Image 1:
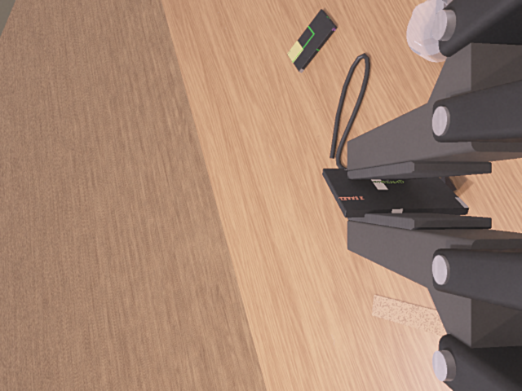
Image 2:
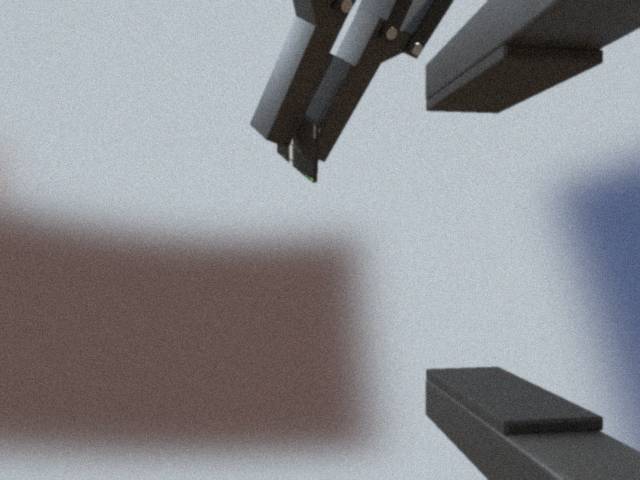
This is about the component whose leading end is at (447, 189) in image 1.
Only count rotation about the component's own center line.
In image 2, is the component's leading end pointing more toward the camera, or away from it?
toward
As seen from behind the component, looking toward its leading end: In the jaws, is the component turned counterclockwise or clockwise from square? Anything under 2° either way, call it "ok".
clockwise
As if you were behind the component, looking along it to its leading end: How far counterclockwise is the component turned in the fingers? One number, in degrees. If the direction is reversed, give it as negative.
-28
